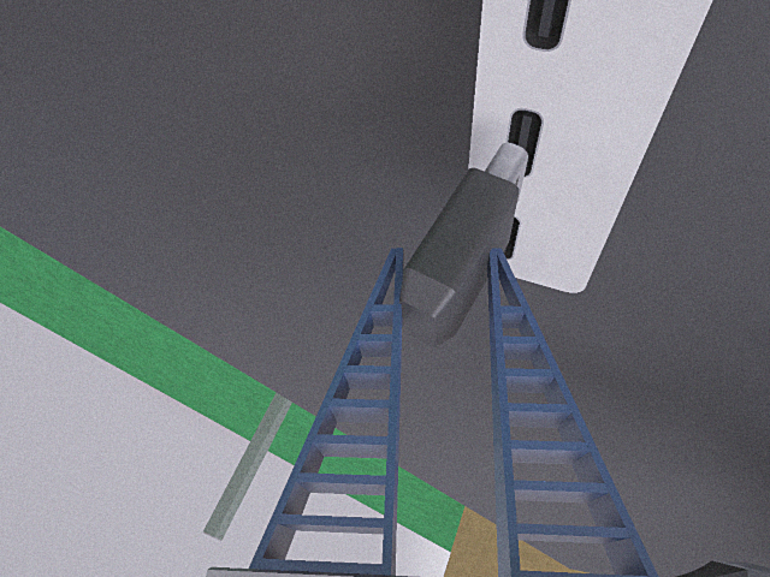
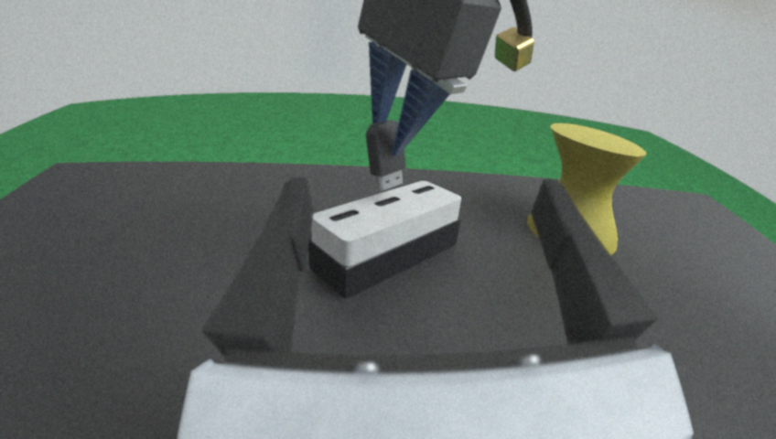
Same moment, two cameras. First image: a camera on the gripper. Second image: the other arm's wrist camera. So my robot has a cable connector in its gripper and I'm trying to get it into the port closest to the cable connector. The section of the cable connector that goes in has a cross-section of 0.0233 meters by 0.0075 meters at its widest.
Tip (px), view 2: x=389, y=185
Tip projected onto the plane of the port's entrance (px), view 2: x=388, y=201
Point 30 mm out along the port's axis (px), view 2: x=390, y=164
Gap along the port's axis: 12.7 mm
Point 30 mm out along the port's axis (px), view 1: x=490, y=226
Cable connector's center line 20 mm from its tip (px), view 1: x=475, y=231
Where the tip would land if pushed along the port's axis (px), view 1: x=522, y=141
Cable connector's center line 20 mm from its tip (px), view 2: x=387, y=160
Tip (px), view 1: x=510, y=174
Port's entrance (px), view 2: x=387, y=201
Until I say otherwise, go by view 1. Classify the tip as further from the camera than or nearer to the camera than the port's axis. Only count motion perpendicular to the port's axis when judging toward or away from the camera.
Nearer
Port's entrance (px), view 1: x=521, y=145
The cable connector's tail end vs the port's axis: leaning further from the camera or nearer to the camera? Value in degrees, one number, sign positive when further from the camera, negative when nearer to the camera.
6
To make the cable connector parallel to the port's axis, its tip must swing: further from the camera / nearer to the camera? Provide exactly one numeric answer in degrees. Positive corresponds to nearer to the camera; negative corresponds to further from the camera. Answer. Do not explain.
-6
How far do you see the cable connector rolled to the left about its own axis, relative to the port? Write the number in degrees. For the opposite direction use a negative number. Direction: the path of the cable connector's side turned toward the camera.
-1
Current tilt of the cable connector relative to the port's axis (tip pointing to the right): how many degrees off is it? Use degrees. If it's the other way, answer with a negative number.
9
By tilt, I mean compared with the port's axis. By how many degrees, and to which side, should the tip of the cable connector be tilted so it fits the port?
9° to the left
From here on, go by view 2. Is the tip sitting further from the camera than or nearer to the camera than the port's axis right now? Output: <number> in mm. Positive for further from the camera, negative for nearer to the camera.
0.8
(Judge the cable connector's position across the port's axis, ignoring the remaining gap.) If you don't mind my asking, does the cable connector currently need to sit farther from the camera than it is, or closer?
closer
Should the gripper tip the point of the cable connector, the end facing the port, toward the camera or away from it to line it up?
Away from it
